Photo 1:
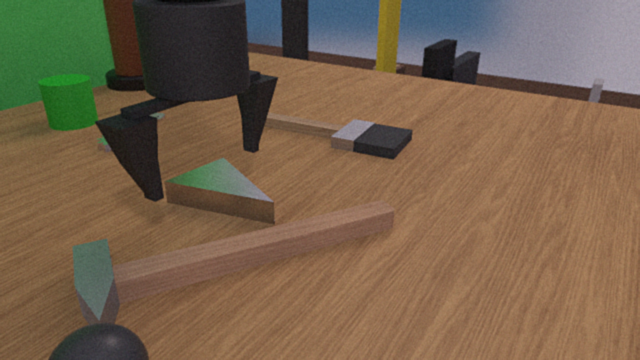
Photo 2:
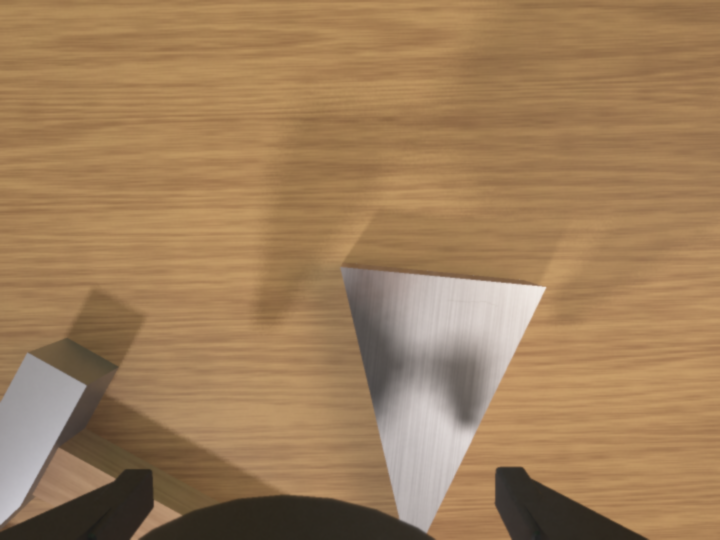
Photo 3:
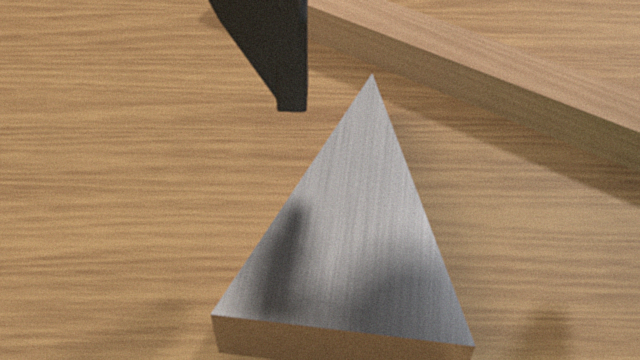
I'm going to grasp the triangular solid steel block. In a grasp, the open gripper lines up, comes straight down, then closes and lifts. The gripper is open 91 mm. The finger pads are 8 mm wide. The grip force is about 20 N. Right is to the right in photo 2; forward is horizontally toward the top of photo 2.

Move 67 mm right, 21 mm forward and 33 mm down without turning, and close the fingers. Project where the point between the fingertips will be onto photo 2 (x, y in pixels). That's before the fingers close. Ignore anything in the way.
(533, 372)

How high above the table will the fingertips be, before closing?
13 mm

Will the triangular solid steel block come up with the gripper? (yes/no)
no
